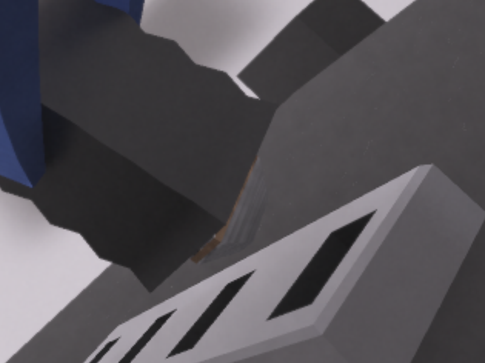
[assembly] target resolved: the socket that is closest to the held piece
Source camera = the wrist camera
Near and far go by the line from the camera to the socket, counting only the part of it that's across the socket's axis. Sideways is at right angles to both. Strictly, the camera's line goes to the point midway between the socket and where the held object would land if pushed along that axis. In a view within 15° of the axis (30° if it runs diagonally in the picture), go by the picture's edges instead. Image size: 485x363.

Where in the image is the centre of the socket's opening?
(322, 264)
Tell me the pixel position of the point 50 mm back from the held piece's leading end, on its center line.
(70, 105)
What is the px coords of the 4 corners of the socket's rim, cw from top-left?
(331, 232), (377, 208), (311, 304), (265, 321)
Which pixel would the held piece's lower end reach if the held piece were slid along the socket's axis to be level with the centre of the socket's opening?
(301, 273)
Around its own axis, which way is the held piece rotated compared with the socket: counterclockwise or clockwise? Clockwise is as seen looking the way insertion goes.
Counterclockwise
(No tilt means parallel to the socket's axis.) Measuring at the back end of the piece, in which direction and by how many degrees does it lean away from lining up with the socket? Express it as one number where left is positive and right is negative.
+13°
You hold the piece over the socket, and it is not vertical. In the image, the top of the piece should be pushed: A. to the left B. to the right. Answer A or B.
B
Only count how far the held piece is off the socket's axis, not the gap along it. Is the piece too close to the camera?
No.
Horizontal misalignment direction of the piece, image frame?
left
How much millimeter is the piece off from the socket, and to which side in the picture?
5 mm to the left
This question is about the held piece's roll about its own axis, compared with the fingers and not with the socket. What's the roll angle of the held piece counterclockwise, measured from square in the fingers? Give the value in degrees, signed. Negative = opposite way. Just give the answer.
4
